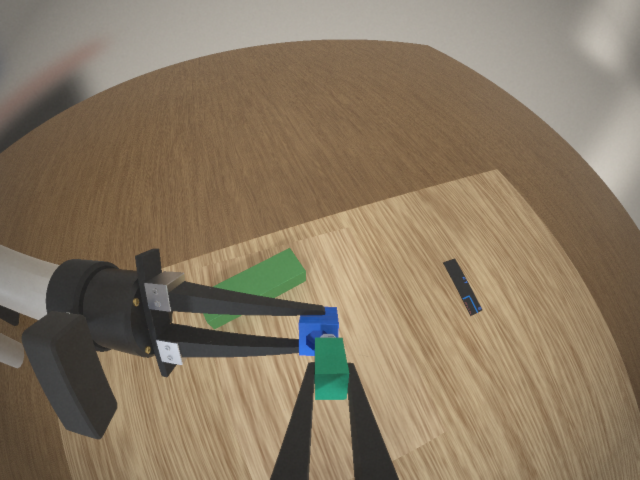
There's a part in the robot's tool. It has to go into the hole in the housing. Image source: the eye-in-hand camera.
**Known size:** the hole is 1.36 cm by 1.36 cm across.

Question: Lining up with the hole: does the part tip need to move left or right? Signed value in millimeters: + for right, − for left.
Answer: -5.0
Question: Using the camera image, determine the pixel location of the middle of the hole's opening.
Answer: (318, 340)
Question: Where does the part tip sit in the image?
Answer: (327, 343)
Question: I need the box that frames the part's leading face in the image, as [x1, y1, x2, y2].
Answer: [317, 334, 338, 351]
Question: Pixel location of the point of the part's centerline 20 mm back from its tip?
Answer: (329, 365)
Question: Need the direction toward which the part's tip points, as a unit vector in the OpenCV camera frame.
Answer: [-0.02, -0.19, 0.98]
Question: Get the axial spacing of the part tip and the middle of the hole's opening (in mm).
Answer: 1.7
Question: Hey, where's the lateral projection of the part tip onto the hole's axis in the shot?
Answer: (318, 342)
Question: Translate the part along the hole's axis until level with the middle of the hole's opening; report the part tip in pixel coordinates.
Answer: (327, 341)
